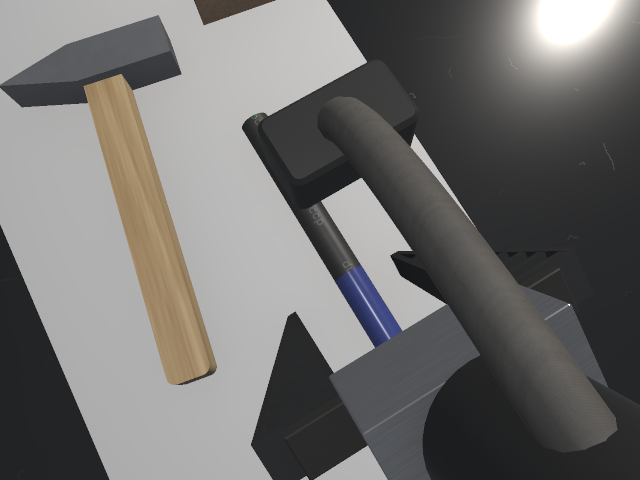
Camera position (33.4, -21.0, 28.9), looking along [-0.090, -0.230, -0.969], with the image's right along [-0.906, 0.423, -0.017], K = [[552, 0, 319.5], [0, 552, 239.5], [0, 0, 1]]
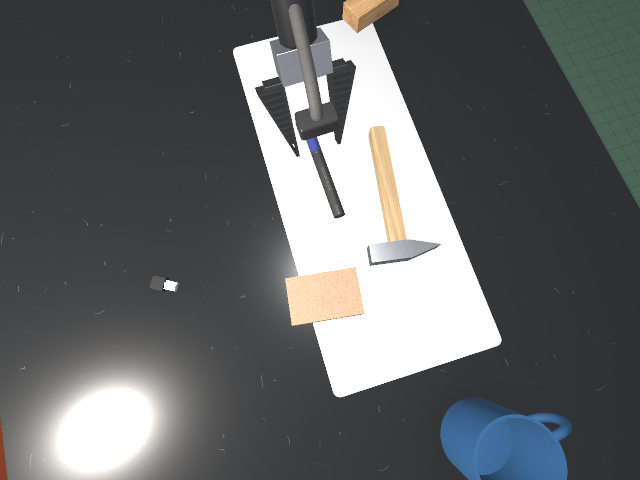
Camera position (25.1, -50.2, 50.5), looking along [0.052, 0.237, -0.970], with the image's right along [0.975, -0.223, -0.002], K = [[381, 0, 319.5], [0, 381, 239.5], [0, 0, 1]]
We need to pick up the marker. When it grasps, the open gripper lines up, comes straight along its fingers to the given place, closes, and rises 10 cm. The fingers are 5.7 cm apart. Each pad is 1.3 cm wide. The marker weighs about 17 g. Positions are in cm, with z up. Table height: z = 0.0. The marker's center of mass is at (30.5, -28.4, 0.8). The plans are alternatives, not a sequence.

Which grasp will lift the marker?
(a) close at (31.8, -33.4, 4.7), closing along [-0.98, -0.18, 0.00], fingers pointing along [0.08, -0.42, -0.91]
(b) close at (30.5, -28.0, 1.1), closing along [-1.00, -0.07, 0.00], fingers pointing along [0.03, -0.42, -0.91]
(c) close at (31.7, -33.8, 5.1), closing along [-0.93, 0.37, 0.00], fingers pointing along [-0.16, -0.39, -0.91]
(b)
